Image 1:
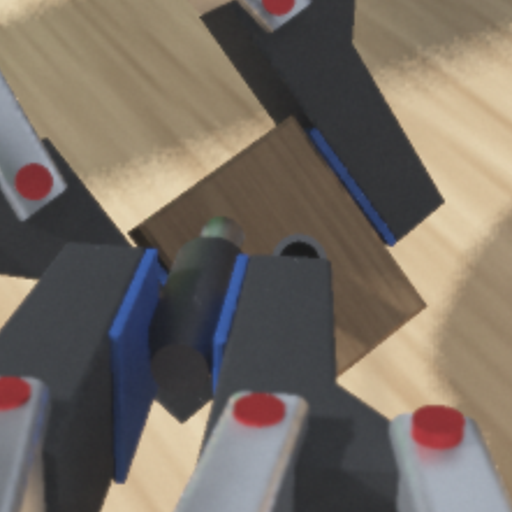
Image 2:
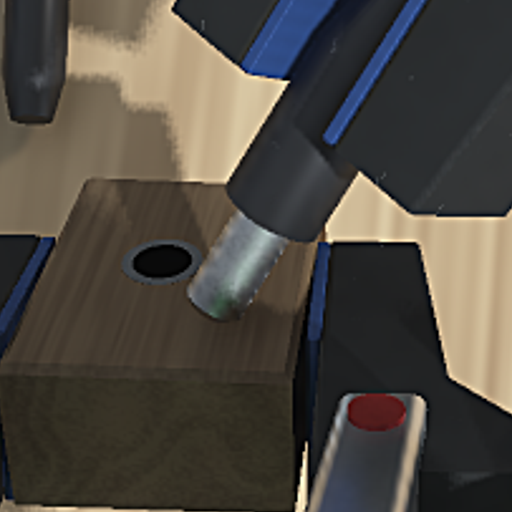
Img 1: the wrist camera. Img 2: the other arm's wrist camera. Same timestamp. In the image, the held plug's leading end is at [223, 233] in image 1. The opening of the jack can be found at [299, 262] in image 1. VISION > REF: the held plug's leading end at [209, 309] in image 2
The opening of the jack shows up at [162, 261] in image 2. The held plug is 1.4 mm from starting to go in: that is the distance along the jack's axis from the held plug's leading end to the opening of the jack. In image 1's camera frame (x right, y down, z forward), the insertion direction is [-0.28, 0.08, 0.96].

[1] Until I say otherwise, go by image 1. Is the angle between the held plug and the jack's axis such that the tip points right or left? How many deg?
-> 16° right

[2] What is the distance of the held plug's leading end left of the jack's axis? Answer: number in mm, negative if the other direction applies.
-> 10.4

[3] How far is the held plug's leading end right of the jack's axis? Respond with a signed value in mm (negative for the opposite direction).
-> -10.4

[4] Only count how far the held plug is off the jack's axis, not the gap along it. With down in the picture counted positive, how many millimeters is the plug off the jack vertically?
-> -3.7 mm

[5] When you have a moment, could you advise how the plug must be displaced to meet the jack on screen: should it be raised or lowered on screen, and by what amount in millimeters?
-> Lowered, 3.7 mm

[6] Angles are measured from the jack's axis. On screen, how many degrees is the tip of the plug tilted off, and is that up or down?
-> 28°, up

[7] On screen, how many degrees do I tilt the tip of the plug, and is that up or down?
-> 28°, down
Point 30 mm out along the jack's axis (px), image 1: [360, 252]
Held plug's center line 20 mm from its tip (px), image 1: [200, 305]
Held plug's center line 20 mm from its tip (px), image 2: [324, 127]
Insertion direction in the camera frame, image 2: [-0.04, 0.88, 0.48]
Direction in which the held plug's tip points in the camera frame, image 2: [-0.53, 0.82, 0.21]
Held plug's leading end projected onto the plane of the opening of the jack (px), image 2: [210, 322]
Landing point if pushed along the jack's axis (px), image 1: [221, 233]

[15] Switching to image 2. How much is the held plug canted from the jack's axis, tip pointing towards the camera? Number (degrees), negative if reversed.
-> 7

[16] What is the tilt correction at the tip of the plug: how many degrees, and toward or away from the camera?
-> 7° away from the camera
